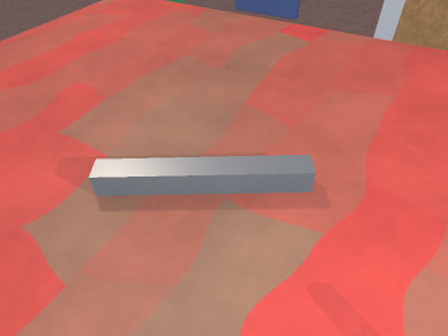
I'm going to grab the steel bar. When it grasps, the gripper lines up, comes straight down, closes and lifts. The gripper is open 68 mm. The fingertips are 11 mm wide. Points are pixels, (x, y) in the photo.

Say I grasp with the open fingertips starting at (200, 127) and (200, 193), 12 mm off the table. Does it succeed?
Yes.
